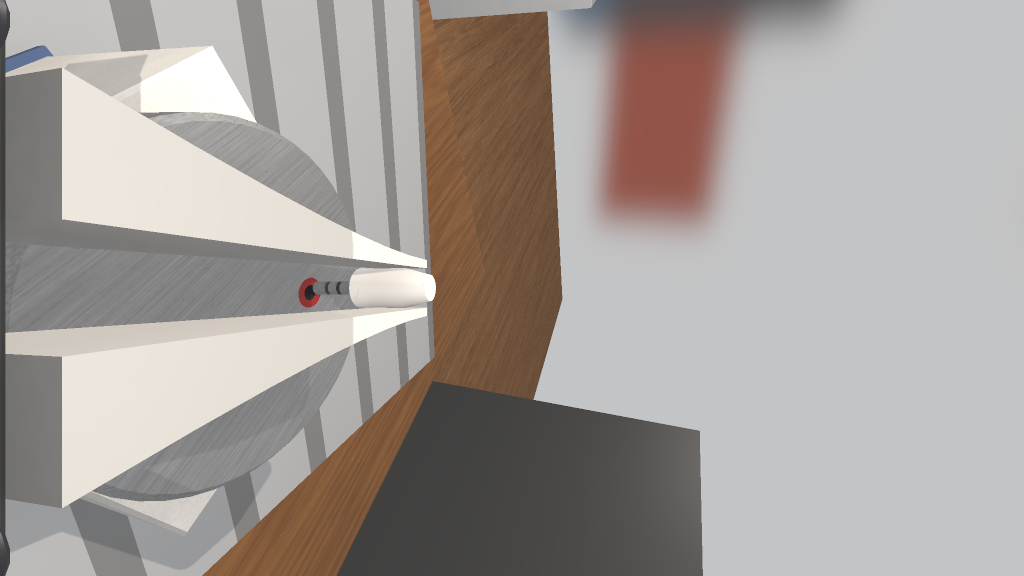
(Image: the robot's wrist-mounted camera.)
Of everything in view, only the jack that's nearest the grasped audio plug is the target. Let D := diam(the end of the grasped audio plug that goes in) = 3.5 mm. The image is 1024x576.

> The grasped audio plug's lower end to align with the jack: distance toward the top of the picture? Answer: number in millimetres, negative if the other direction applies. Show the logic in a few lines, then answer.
Tip at (315, 288), jack at (310, 292)
Gap along the axis ≈ 2.6 mm
Pushed straight in, it lands at (307, 286)
Its miss has a component of 5.3 px toward the top of the picture
Scale that way ≈ 3.61 px/mm
Offset = 5.3 / 3.61 = 1.5 mm
So: -1.5

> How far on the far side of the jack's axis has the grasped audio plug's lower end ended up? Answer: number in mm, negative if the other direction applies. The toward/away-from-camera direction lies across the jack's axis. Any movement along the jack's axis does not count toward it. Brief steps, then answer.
Tip at (315, 288), jack at (310, 292)
Gap along the axis ≈ 2.6 mm
Pushed straight in, it lands at (307, 286)
Its miss has a component of 3.1 px to the near side
Scale that way ≈ 2.62 px/mm
Offset = 3.1 / 2.62 = 1.2 mm
So: -1.2

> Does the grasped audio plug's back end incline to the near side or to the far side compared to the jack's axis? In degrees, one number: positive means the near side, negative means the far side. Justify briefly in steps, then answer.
If it were straight, the grasped audio plug would be seen about 49° from end-on
It's seen about 52° from end-on
Its back end leans 52 - 49 = 3° to the far side, so its tip points to the near side
So: -3

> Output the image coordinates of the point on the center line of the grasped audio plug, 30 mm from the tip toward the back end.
(415, 288)

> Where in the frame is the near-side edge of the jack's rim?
(304, 291)

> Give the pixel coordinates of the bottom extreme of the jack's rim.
(308, 300)

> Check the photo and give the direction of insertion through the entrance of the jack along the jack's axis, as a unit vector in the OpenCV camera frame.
[-0.95, -0.11, 0.28]
